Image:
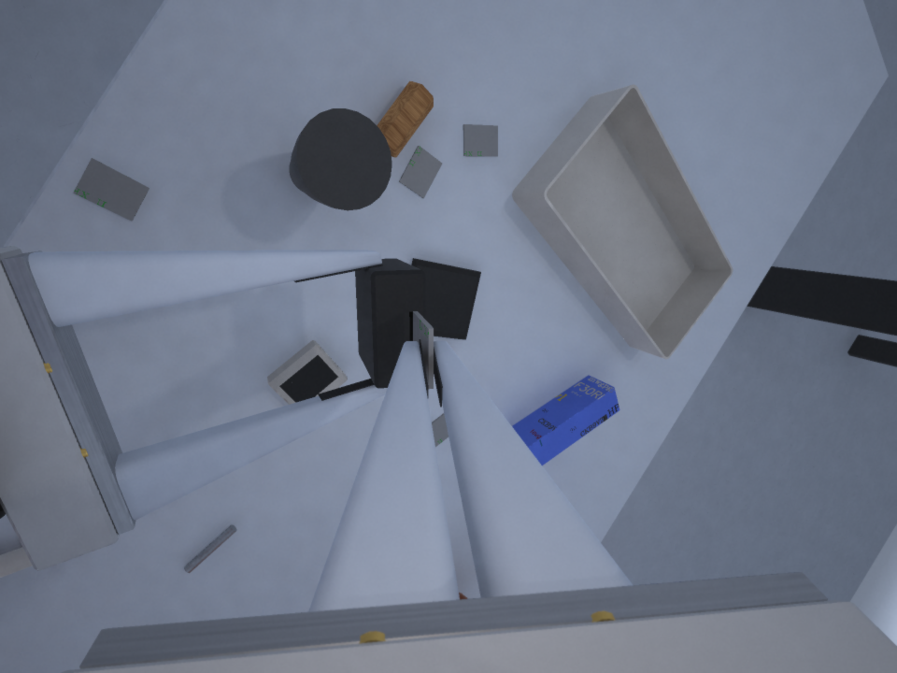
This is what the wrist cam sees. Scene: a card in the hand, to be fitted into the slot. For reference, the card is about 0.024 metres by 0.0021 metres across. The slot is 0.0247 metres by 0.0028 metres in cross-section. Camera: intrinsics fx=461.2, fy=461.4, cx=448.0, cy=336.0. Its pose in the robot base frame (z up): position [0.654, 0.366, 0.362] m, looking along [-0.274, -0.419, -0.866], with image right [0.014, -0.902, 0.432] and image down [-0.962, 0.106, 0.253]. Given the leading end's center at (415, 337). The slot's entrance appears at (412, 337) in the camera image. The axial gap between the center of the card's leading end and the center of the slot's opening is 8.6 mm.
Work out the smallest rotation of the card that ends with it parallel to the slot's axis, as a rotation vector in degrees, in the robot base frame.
[4, 0, 0]
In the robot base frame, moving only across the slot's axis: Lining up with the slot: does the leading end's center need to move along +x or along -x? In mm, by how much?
2.4 mm -x
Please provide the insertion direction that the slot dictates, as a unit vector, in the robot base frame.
[-0.01, -0.12, -0.99]
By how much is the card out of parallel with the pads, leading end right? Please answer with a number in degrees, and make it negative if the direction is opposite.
-7.7
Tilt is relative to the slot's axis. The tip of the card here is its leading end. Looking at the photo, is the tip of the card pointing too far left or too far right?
It's pointing too far right.
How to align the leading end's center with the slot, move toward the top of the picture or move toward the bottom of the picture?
Down
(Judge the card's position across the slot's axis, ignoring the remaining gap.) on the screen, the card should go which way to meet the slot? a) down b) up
a
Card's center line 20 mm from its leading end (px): (424, 350)
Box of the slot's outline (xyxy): [409, 311, 415, 363]
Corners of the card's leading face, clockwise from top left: (412, 311), (417, 311), (417, 363), (413, 363)
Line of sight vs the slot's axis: 21.2°
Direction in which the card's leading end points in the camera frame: [-0.25, -0.25, 0.93]
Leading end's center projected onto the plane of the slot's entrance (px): (410, 333)
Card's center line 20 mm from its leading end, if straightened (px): (428, 350)
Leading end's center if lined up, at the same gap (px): (417, 342)
